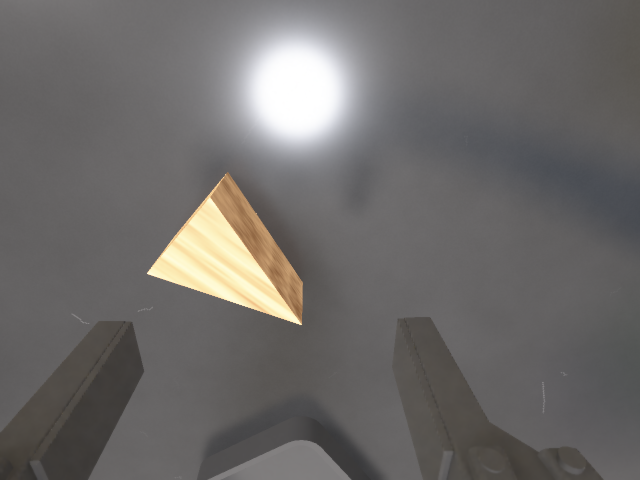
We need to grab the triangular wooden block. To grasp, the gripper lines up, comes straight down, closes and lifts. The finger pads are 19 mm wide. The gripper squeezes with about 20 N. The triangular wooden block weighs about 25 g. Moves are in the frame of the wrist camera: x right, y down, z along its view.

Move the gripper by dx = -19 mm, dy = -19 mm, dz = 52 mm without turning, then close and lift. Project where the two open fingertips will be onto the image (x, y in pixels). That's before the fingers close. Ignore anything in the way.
(151, 270) and (329, 268)

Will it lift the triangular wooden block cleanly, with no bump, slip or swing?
Yes

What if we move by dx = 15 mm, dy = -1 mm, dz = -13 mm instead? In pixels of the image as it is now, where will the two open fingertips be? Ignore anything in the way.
(172, 354) and (458, 350)

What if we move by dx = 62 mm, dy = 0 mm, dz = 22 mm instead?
(338, 329) and (550, 326)

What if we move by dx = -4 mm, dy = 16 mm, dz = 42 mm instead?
(177, 358) and (366, 355)

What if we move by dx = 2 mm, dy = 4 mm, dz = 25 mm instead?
(176, 338) and (387, 336)
